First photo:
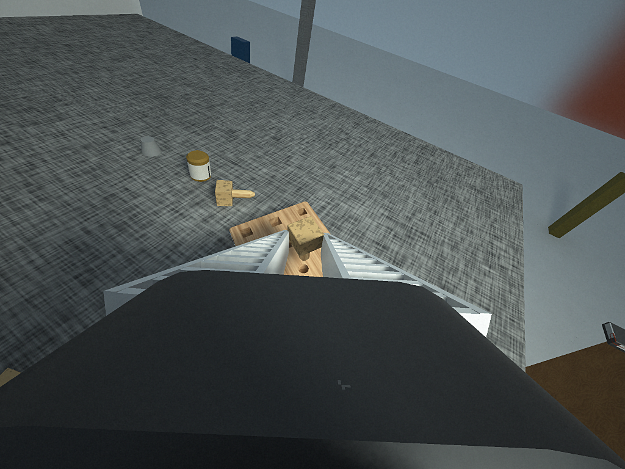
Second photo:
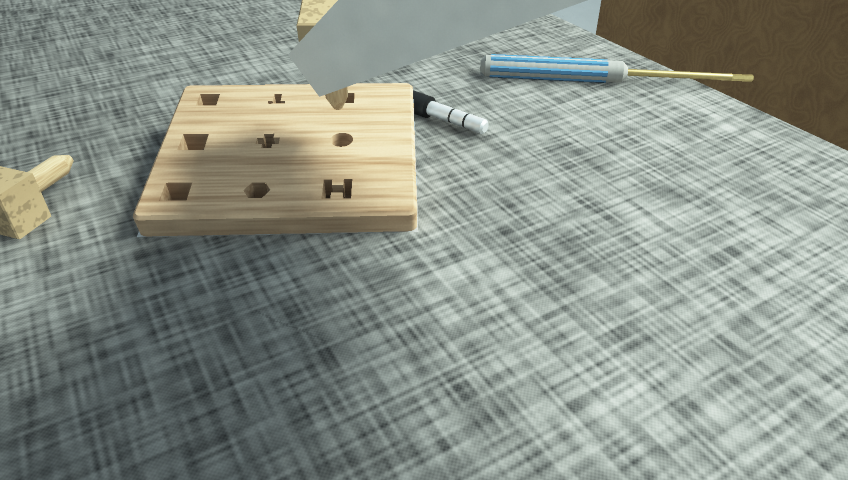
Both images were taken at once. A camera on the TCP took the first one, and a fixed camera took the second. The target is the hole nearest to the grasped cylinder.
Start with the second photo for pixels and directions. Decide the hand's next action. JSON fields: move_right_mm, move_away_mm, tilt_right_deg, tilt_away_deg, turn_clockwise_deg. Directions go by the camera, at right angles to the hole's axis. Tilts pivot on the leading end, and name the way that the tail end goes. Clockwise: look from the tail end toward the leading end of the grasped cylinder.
{"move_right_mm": 0.0, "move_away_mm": 0.0, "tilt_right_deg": 0, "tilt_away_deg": 0, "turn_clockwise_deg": 0}
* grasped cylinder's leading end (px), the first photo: (304, 259)
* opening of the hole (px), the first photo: (303, 268)
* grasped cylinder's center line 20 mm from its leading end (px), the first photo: (304, 244)
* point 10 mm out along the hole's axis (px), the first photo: (303, 262)
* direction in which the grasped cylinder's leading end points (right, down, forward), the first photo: [-0.06, 0.60, 0.80]
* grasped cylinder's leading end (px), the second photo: (338, 107)
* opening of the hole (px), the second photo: (341, 139)
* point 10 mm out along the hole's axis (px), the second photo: (339, 117)
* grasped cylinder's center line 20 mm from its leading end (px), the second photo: (332, 57)
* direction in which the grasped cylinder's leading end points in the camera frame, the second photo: [-0.01, 0.69, 0.72]
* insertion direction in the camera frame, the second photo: [-0.01, 0.69, 0.72]
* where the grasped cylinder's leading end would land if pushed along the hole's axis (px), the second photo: (341, 139)
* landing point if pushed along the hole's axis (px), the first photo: (303, 268)
